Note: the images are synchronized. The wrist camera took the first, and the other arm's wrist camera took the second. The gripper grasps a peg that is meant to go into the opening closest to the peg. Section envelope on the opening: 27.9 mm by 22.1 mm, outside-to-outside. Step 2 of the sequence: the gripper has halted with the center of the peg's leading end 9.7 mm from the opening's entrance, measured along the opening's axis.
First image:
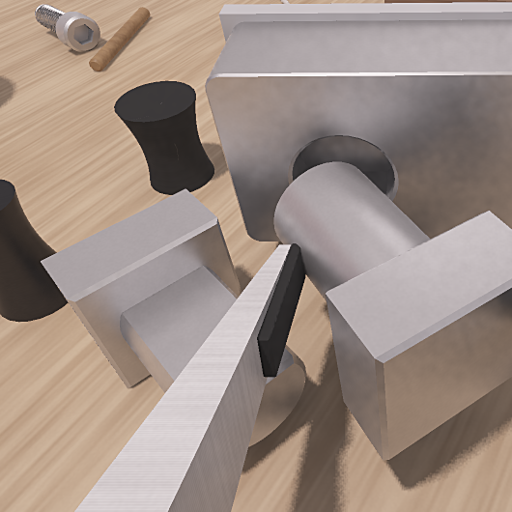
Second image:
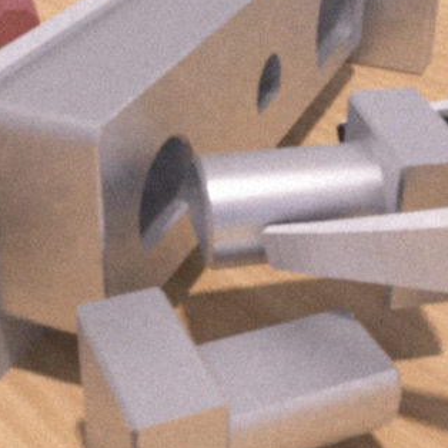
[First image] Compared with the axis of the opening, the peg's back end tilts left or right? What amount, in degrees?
right, 33.9°
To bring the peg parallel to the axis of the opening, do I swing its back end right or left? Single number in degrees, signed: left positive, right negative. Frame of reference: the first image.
33.9
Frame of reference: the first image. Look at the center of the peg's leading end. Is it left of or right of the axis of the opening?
left
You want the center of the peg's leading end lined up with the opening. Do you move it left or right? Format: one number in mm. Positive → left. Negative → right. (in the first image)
-5.0
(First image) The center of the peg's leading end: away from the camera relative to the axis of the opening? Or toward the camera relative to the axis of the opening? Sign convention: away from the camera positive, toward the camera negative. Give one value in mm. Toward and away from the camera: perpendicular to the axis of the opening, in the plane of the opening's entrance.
1.2
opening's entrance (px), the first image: [343, 181]
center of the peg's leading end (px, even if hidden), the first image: [320, 205]
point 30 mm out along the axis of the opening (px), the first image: [333, 262]
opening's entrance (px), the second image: [168, 196]
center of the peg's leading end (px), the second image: [197, 215]
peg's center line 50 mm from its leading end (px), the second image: [403, 194]
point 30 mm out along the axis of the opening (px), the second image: [289, 222]
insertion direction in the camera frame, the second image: [-0.94, -0.20, 0.27]
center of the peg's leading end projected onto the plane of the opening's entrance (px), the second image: [158, 207]
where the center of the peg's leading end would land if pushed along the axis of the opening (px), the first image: [324, 181]
